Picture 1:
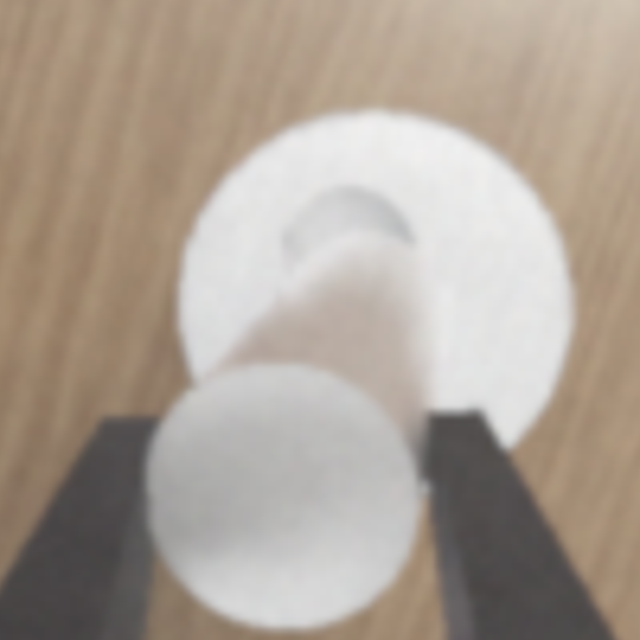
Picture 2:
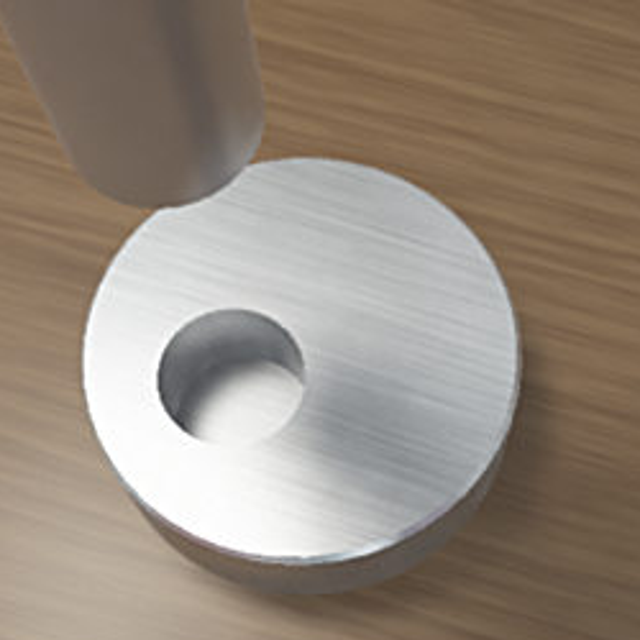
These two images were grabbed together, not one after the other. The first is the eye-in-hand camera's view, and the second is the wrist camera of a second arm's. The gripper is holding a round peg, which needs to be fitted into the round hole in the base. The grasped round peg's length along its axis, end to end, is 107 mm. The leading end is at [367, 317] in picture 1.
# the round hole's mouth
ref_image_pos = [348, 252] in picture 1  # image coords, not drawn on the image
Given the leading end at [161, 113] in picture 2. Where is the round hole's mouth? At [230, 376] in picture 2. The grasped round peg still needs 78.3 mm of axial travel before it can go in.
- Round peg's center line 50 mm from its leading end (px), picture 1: [337, 380]
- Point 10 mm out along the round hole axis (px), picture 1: [346, 259]
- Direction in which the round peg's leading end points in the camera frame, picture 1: [0.11, -0.24, 0.97]
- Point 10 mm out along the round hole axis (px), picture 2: [224, 355]
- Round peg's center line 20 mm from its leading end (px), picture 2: [132, 25]
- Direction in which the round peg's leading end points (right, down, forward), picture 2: [0.01, 0.17, 0.98]
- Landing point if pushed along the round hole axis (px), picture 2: [231, 347]
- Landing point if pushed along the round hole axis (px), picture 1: [377, 253]
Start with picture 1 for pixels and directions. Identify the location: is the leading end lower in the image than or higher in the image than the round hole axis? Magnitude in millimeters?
Lower, 0.1 mm
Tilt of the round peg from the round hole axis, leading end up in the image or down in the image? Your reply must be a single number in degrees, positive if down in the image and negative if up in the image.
0
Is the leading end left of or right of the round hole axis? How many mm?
Right, 7.0 mm
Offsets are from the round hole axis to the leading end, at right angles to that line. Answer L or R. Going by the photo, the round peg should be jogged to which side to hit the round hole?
L
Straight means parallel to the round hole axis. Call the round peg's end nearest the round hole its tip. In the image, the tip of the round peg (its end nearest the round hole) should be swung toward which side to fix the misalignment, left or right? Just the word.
left
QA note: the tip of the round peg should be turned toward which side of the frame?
Left
